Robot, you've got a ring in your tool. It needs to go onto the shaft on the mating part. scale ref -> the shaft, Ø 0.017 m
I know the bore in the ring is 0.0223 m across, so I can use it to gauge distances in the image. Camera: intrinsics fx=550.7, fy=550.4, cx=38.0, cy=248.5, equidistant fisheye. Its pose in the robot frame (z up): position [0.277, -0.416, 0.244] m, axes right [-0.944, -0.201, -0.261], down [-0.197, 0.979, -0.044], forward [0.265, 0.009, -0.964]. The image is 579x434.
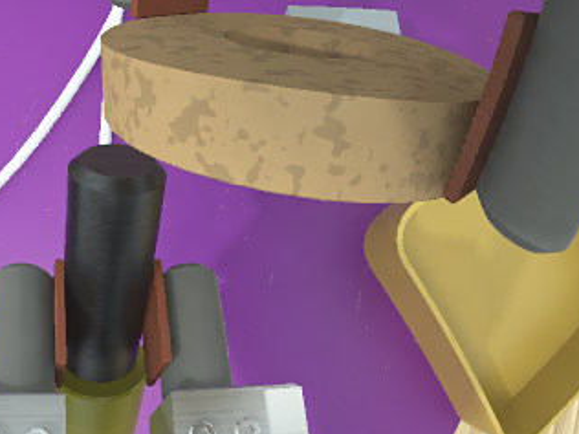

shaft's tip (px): (118, 159)
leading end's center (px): (296, 115)
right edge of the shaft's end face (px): (156, 166)
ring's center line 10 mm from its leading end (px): (302, 46)
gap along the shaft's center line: 15.2 mm
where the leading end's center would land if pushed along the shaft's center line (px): (275, 205)
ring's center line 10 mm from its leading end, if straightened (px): (309, 48)
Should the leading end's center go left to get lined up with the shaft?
yes
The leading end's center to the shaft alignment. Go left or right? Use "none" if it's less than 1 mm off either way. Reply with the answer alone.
left
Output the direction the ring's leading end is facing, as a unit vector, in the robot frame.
[-0.11, 0.82, -0.56]
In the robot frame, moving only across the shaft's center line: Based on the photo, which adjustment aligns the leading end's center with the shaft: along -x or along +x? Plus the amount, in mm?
26.6 mm +x
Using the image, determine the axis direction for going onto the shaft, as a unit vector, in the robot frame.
[0.00, 0.80, -0.59]
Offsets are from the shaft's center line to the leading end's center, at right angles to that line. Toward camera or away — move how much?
6.0 mm away from the camera.
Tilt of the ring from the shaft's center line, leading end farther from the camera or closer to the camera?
closer
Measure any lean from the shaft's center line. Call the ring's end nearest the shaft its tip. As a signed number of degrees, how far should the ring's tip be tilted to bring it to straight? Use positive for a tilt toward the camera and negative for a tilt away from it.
-2°
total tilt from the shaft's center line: 6°
